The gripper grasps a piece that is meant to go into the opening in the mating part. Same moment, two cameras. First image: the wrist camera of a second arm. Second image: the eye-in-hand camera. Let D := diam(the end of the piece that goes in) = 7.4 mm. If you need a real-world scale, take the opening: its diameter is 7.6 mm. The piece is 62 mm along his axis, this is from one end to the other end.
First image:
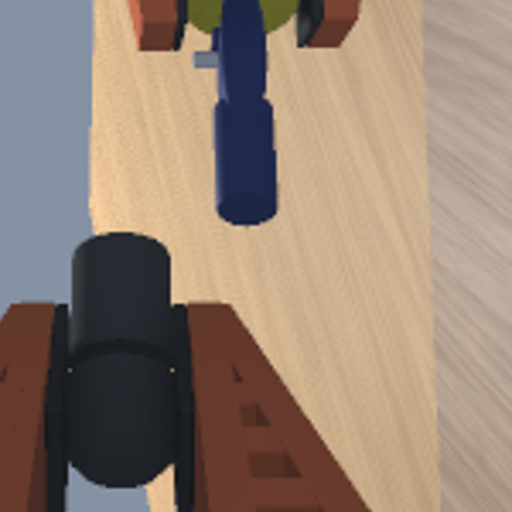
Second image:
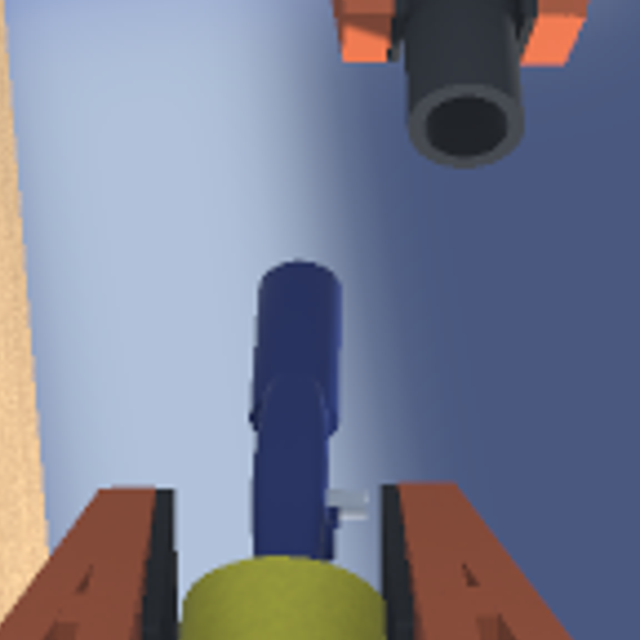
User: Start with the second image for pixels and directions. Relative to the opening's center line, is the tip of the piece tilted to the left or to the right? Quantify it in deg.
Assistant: Right, 1°
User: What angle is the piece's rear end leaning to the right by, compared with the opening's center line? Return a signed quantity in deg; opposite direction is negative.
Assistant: -1
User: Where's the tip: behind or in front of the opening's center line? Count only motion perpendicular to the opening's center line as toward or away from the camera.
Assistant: Behind
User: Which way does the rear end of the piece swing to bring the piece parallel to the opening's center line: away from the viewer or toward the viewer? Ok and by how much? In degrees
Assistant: 0°
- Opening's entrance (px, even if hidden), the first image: (121, 258)
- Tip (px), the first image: (247, 209)
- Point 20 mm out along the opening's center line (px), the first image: (122, 110)
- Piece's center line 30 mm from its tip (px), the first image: (239, 15)
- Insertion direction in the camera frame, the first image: [0.00, 0.76, -0.66]
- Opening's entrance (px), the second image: (466, 127)
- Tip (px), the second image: (300, 287)
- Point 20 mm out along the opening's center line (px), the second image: (478, 297)
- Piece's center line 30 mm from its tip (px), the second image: (286, 586)
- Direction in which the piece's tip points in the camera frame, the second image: [0.04, -0.66, 0.75]
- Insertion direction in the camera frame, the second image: [0.02, -0.66, 0.75]
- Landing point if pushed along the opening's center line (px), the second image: (302, 190)
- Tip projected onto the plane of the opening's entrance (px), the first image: (252, 299)
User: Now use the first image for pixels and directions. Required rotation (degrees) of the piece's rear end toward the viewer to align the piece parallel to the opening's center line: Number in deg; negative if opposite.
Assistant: 0
